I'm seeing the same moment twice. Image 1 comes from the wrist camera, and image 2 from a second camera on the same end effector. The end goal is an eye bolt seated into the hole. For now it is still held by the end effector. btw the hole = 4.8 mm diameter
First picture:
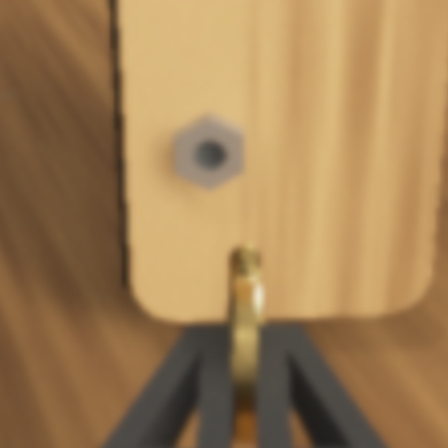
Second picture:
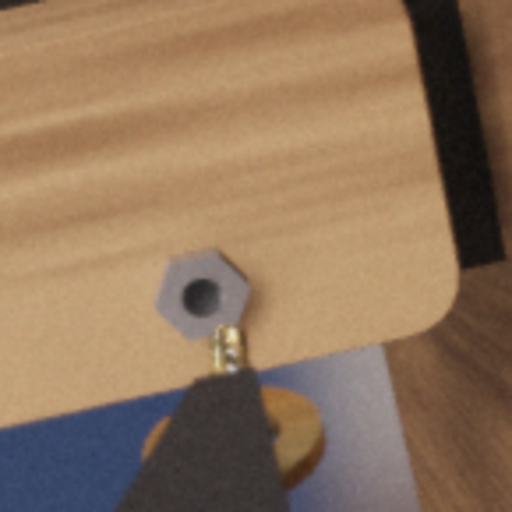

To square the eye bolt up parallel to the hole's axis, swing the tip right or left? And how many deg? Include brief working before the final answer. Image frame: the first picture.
Tip at [244, 257]
20 mm back along its center line: [244, 360]
If it were straight, that would be at [254, 366]
The difference has a component of 9.6 px left
At about 9.5 px/mm, that's 9.6 / 9.5 = 1.0 mm
Its back end leans asin(1.0 / 20) = 3° that way, so its tip points right
=> Left, 3°
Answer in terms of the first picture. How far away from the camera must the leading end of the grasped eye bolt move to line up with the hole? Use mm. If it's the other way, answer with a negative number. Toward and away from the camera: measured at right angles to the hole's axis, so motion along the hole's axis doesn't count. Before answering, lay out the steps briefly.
The first picture: tip at [244, 257], hole at [209, 155]
The second picture: tip at [228, 341], hole at [202, 298]
Let g be the gap along the axis, d the offset away from the first picture's camera, and s the offset to the right in the first picture
s ≈ 3.5 mm
In the first picture it looks 12.6 mm out along the axis: 0.49 g + 0.87 d - 0.02 s = 12.6
In the second picture it looks 2.2 mm across the axis (right is positive): 0.98 d - 0.19 s = 2.2
Solving: g = 20.7 mm, d = 2.9 mm
=> -2.9
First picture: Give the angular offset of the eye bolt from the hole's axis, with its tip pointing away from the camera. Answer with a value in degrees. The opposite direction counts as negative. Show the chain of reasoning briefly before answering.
If it were straight, the eye bolt would be seen about 35° from end-on
It's seen about 32° from end-on
Its back end leans 35 - 32 = 3° towards the camera, so its tip points away from the camera
=> 3
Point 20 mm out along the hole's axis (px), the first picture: [213, 236]
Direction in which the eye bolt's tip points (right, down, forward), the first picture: [0.00, -0.36, 0.93]
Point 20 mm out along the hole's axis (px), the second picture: [209, 376]
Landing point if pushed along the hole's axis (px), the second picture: [219, 263]
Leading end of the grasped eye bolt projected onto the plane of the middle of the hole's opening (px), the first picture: [236, 172]
